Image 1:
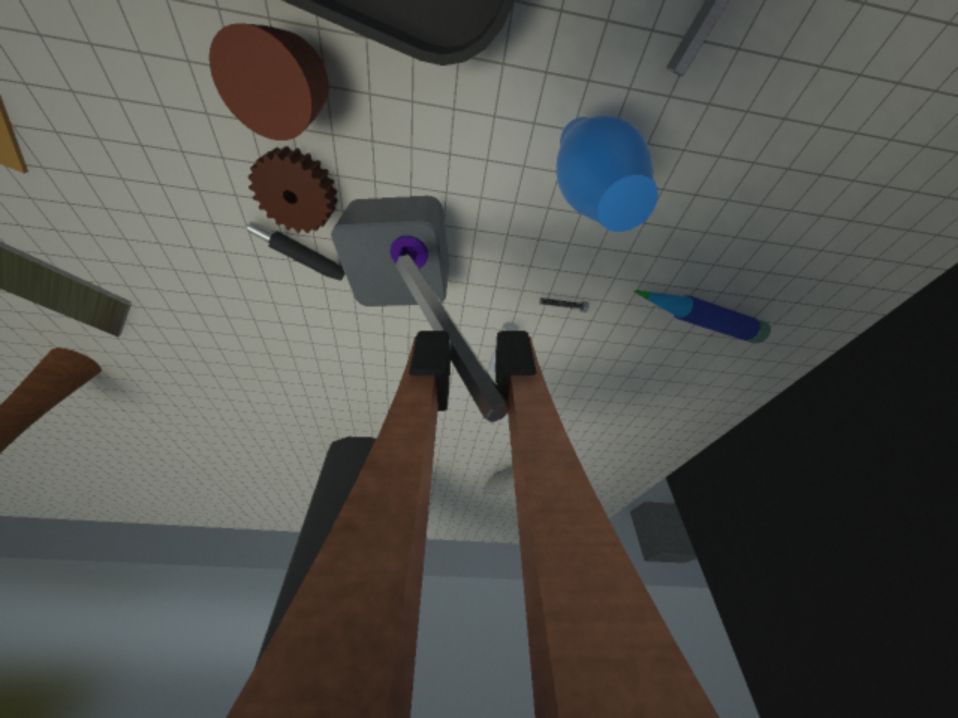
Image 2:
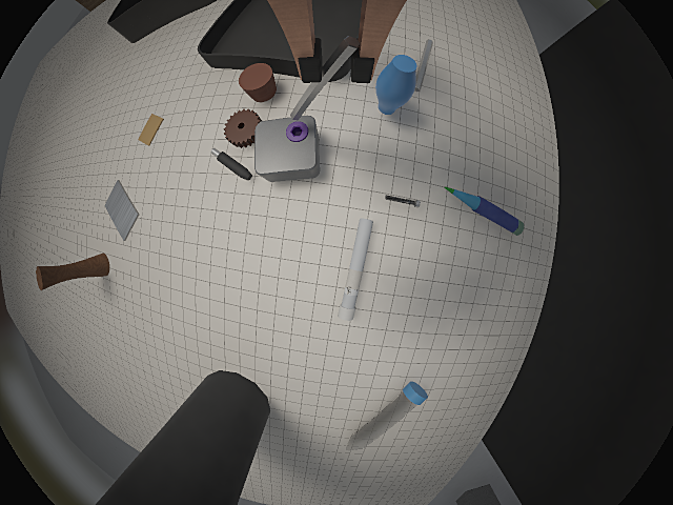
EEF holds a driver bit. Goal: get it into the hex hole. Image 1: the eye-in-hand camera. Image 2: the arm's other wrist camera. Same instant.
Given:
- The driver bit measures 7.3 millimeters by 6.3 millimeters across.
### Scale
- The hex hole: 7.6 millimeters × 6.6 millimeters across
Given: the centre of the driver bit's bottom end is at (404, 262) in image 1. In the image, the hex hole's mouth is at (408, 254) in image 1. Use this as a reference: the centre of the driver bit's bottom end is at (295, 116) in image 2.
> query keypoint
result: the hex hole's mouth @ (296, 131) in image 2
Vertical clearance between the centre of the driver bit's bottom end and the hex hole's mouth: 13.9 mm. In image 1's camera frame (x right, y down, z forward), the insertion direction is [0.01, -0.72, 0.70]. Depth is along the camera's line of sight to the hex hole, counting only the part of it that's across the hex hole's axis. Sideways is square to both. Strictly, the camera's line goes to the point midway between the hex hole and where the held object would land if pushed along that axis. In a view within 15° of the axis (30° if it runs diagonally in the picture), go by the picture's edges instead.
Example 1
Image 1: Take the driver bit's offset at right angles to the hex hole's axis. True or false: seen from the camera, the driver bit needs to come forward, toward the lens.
False

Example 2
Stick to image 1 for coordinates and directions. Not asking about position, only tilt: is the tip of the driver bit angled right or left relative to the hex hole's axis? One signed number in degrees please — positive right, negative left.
-24

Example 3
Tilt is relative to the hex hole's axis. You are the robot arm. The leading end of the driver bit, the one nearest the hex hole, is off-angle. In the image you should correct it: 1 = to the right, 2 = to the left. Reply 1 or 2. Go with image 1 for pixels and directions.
1

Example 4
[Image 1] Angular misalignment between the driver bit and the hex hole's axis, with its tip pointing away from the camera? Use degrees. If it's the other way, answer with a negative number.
10

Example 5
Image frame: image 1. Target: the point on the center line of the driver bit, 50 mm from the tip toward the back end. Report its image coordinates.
(457, 347)

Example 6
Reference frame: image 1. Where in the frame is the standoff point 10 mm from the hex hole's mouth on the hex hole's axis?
(405, 268)

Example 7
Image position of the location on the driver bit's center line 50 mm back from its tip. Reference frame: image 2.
(326, 72)

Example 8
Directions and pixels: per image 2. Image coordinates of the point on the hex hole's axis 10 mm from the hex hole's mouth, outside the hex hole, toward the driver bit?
(294, 125)

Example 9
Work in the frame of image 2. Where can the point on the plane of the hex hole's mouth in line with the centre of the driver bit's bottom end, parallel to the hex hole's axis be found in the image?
(298, 124)

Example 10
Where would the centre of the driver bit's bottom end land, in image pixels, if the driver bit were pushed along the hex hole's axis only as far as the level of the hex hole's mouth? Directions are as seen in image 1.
(409, 244)
